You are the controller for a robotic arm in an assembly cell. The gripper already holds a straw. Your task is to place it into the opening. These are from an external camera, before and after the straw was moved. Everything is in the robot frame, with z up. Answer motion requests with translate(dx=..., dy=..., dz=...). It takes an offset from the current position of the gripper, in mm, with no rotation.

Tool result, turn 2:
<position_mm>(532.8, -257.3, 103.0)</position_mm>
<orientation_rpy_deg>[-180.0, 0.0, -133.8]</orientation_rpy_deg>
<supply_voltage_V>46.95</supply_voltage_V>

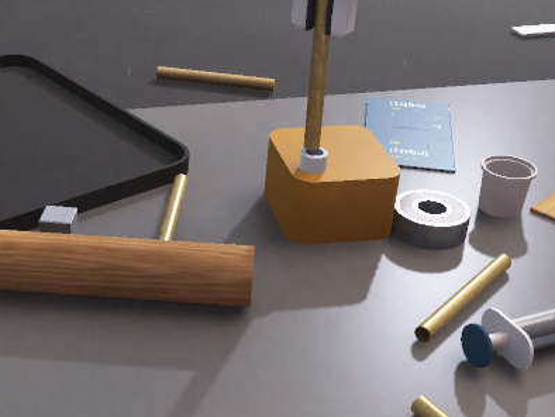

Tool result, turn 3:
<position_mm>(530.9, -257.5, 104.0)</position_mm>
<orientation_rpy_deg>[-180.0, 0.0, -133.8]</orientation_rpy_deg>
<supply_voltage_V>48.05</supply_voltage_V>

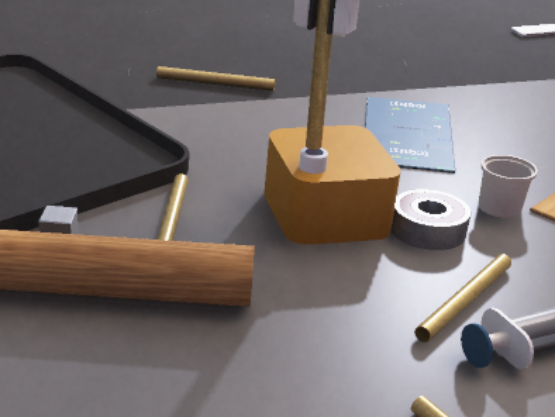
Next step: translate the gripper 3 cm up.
translate(dx=0.0, dy=0.0, dz=30.0)
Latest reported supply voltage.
48.05 V
